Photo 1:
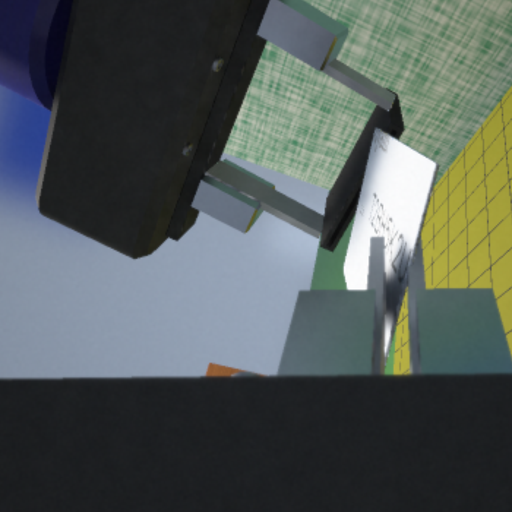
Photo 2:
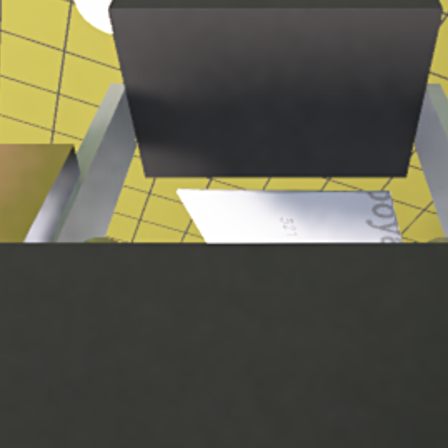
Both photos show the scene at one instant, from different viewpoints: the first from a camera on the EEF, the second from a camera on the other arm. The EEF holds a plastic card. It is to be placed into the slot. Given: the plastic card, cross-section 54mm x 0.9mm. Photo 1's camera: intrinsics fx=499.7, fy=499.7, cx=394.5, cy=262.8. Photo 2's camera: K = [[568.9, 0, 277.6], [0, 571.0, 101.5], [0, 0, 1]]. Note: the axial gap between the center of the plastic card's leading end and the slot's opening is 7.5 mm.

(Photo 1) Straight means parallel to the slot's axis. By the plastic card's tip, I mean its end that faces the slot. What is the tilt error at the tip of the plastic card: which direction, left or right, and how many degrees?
Left, 6°

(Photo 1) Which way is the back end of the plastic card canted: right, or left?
It's canted right.

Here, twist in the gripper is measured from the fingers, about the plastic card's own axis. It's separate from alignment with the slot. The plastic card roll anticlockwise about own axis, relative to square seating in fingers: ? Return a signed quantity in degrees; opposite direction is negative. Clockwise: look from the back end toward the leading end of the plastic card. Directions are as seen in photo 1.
-15

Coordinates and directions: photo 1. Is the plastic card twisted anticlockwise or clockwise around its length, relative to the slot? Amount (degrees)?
Anticlockwise, 14°

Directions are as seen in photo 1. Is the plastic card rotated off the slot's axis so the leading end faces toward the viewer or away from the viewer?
Away

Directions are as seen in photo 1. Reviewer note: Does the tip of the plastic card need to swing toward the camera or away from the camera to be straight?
The tip needs to swing 15° toward the camera.

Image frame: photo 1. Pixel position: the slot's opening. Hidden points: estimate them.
[359, 192]

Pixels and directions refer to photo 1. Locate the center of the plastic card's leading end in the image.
[359, 201]

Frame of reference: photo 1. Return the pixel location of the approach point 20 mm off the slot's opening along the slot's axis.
[359, 218]

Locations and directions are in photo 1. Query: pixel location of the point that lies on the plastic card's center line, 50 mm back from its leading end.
[379, 241]

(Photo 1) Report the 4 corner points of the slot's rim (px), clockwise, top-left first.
[392, 130], [397, 132], [331, 246], [326, 245]

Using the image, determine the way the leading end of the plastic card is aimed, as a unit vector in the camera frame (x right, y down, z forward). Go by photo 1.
[-0.17, -0.33, 0.93]

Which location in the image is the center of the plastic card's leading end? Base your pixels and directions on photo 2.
[276, 190]

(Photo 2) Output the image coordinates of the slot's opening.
[275, 169]

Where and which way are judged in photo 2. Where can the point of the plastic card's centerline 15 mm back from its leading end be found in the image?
[292, 228]

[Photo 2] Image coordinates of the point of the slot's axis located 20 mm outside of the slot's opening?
[276, 223]

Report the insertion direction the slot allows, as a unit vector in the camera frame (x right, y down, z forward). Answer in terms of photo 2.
[0.00, -0.76, -0.65]

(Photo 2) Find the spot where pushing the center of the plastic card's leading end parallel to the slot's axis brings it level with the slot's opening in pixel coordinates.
[276, 169]

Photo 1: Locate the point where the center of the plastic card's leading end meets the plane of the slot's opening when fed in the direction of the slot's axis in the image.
[359, 192]

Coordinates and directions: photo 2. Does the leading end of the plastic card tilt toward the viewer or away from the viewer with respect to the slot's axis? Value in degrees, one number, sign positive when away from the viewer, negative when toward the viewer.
1

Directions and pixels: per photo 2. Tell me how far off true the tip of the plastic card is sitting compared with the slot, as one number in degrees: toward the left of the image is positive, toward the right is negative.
16°

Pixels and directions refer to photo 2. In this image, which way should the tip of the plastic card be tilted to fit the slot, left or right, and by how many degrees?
Right, 16 degrees
